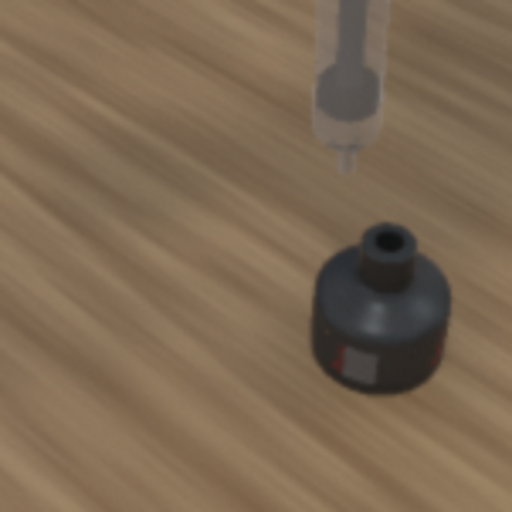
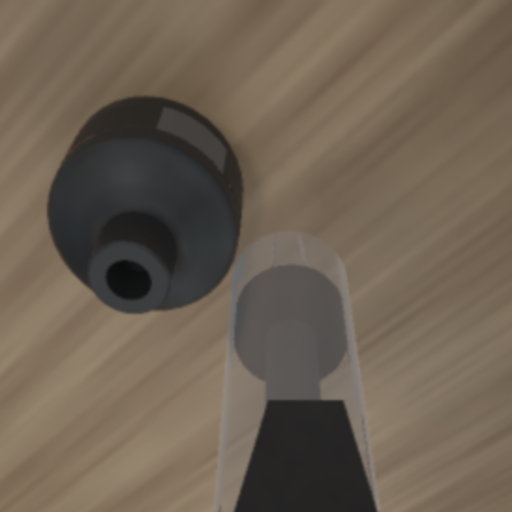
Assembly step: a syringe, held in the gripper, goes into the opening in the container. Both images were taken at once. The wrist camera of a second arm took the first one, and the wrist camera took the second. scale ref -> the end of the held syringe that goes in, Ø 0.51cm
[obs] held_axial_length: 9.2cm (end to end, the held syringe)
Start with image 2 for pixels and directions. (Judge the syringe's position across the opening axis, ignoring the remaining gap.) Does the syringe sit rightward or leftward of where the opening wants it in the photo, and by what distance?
Rightward, 21.6 mm
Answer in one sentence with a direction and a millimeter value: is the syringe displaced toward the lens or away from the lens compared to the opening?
It is displaced 11.2 mm toward the lens.
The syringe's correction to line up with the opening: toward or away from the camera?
Away
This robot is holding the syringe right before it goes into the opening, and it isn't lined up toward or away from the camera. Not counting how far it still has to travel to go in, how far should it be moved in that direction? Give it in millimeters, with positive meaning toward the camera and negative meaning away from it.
-11.2 mm
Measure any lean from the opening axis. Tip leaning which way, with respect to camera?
Away from the camera.
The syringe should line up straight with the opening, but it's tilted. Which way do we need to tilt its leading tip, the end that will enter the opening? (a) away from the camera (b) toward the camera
b
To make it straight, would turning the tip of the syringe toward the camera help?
Yes
